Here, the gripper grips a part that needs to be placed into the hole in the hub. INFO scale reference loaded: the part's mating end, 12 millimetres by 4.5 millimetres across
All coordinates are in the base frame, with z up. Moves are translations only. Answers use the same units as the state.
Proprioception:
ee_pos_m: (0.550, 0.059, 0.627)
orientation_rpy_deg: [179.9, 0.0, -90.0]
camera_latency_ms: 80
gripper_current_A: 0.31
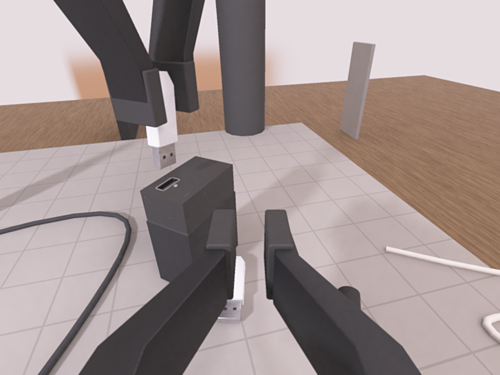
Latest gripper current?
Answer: 0.31 A
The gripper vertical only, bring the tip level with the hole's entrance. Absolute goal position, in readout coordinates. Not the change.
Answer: (0.550, 0.059, 0.616)
